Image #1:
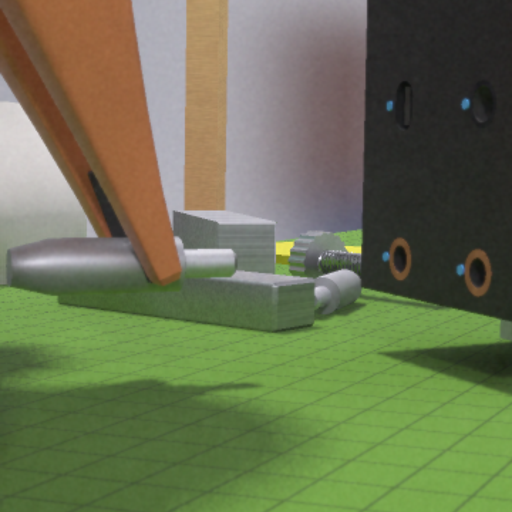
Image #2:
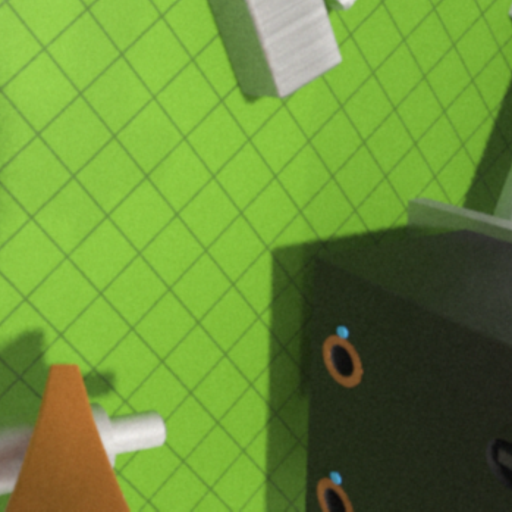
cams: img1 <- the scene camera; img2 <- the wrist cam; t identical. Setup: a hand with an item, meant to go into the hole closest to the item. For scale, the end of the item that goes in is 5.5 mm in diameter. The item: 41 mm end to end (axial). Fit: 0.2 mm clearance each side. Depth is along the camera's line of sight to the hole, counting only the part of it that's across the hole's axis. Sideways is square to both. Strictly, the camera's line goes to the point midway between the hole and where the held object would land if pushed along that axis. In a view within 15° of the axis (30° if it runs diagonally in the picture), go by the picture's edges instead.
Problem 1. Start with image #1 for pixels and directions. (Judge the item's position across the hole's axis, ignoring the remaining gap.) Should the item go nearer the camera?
No
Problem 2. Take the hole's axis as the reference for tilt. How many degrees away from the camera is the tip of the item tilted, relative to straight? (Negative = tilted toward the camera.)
-5°
